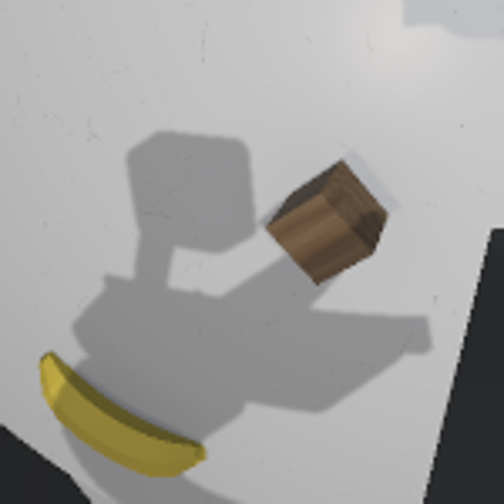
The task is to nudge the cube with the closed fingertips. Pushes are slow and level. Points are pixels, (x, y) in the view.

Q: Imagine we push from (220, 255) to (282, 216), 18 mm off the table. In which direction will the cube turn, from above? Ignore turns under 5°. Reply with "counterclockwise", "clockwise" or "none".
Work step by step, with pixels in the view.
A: In the view, it goes mostly right.
The center of mass is at (329, 221). Projected to the push's height, it's at (324, 229).
The push's line passes above the center of mass.
Pushing right, above the center of mass, turns it clockwise.
Answer: clockwise
